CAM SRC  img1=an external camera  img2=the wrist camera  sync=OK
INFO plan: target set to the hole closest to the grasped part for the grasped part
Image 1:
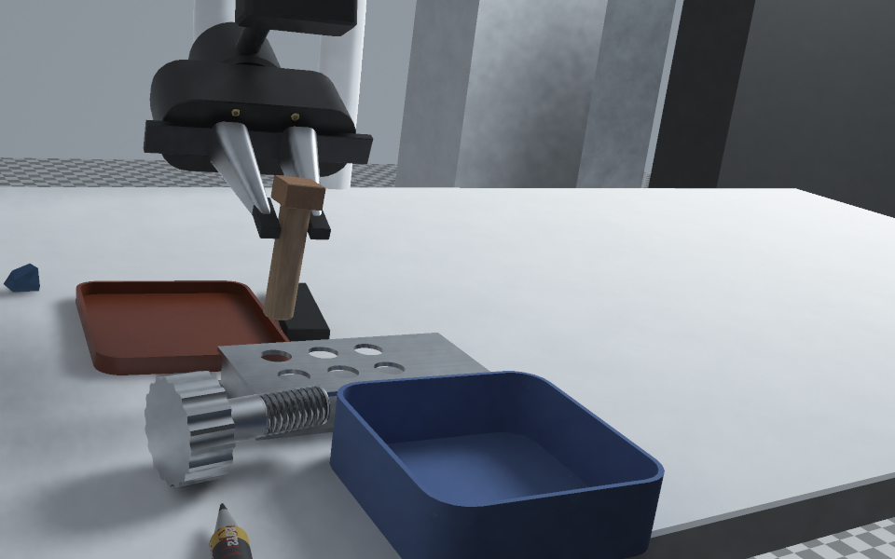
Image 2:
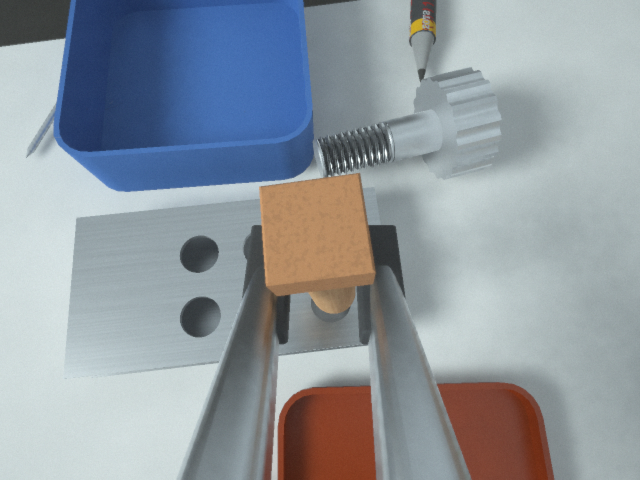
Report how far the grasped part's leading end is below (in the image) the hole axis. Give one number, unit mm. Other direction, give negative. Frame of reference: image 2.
0.1

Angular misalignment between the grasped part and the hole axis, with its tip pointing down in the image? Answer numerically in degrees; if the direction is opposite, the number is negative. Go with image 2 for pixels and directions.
-1

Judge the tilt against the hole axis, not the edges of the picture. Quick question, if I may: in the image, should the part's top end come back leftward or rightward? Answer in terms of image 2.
It should come back 4° rightward.

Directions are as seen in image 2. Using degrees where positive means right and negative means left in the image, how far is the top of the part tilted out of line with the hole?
-4°

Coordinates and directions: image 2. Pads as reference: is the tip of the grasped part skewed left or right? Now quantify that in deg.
Right, 4 degrees
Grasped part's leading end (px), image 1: [277, 315]
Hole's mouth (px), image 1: [275, 355]
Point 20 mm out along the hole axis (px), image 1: [278, 320]
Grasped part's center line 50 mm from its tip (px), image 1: [293, 223]
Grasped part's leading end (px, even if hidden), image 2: [333, 292]
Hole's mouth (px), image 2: [330, 301]
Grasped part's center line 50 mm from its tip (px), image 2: [323, 256]
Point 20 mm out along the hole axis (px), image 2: [331, 293]
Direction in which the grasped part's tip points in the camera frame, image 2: [0.08, 0.29, 0.95]
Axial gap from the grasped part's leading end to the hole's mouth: 22.6 mm
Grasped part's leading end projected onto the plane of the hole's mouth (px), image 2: [332, 302]
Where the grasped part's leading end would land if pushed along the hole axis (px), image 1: [274, 355]
